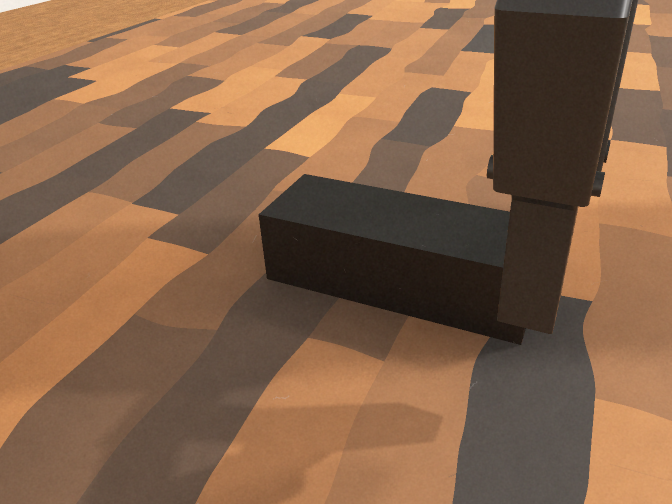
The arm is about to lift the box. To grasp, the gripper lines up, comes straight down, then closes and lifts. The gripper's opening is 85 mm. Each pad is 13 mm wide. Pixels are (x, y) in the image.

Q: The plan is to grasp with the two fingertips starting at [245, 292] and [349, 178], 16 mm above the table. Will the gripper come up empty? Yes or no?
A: No
